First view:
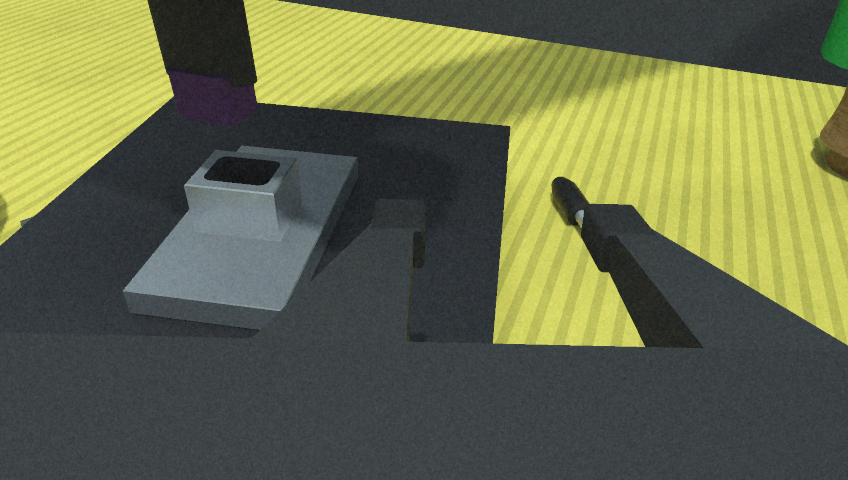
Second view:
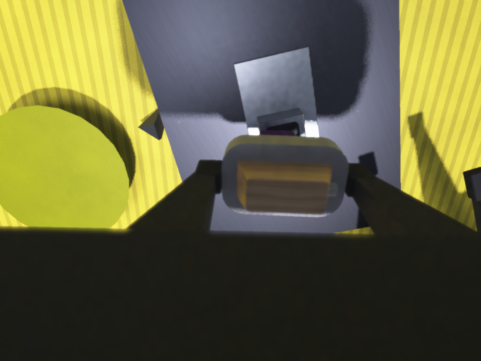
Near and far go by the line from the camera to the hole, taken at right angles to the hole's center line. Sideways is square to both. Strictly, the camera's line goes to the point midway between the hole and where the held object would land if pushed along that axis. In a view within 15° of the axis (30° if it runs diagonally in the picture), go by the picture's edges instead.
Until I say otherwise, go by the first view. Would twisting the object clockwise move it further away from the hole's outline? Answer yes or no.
Yes

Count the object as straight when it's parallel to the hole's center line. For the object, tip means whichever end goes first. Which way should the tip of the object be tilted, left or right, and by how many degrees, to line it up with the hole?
Left, 2 degrees

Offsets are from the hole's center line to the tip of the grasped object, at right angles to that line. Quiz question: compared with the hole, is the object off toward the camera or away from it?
Away from it

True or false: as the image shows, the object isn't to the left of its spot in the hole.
False

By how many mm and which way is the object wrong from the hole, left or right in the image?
4 mm left
